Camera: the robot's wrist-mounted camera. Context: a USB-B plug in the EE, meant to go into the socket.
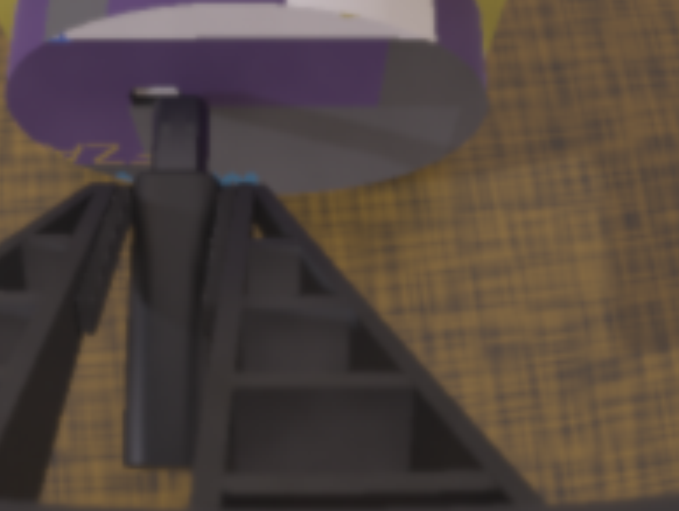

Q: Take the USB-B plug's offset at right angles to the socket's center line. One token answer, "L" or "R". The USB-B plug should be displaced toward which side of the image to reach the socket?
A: L

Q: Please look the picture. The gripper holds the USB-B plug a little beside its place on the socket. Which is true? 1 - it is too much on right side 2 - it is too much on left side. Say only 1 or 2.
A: 1

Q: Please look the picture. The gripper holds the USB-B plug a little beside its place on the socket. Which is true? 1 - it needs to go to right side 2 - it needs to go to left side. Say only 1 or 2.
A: 2

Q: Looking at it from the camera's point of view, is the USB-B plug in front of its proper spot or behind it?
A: front
